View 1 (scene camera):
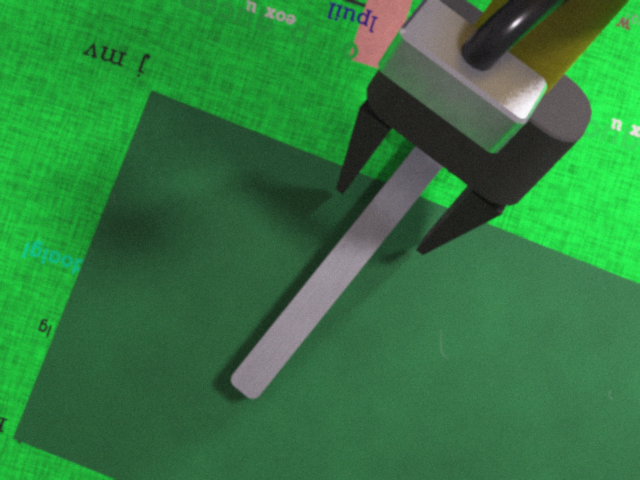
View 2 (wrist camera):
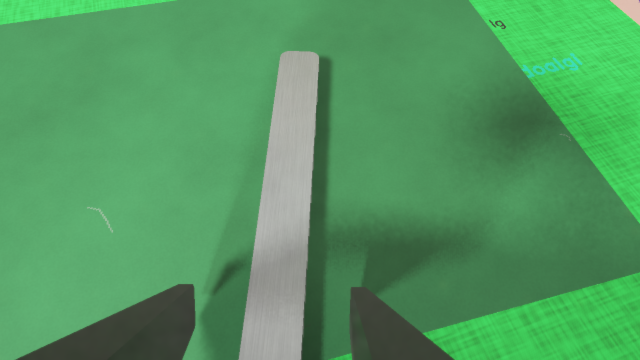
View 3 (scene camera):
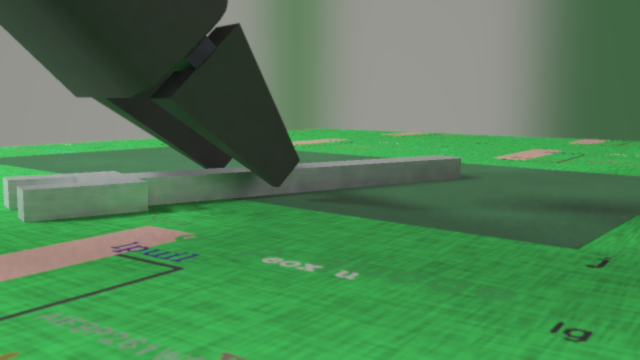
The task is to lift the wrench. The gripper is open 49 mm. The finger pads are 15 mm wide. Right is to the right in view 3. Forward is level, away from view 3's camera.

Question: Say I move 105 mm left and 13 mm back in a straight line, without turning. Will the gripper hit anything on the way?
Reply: Yes.
